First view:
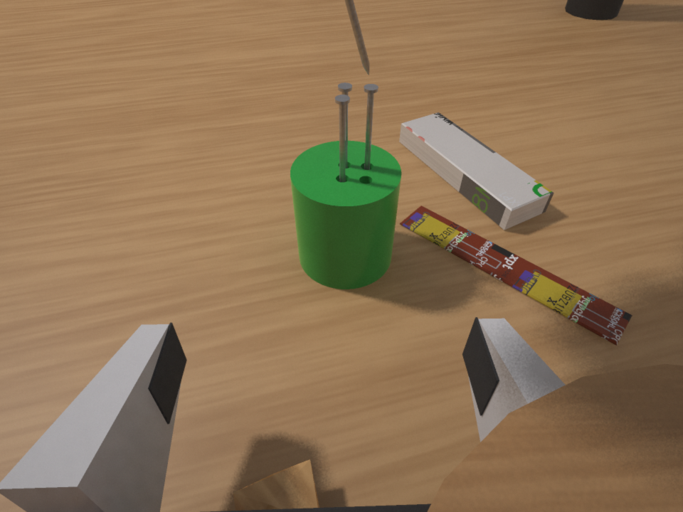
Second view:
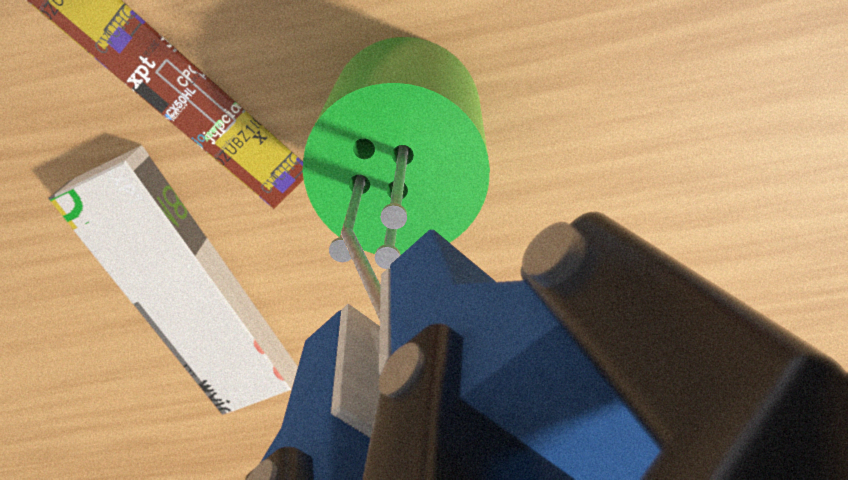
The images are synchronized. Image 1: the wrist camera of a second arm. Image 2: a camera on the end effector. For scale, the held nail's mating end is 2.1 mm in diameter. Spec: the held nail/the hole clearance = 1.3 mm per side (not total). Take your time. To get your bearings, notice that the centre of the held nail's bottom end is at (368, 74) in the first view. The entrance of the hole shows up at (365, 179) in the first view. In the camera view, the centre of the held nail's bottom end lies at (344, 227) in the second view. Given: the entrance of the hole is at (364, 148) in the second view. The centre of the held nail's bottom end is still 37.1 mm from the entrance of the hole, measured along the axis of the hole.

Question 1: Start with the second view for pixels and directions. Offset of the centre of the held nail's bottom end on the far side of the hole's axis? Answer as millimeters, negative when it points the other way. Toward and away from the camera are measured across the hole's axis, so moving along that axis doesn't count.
-0.8

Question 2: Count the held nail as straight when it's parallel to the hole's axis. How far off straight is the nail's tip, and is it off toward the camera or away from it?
11°, away from the camera

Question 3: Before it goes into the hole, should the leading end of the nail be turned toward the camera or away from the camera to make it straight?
toward

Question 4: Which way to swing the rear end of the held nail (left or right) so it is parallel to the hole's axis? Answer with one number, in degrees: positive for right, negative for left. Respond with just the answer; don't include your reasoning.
-14

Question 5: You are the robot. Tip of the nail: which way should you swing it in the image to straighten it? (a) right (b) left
a
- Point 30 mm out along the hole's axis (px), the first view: (369, 97)
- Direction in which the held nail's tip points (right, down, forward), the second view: [-0.27, -0.38, 0.88]
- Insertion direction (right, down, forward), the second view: [0.02, -0.49, 0.87]
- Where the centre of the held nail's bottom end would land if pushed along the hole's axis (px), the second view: (367, 145)
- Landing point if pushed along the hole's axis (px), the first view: (364, 181)

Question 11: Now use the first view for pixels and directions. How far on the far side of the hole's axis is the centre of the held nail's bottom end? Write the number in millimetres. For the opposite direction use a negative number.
-0.7

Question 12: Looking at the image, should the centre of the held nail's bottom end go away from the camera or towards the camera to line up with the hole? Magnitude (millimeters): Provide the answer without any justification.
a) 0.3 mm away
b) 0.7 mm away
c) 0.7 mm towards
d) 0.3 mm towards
b

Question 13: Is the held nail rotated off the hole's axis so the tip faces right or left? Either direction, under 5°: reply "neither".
Right
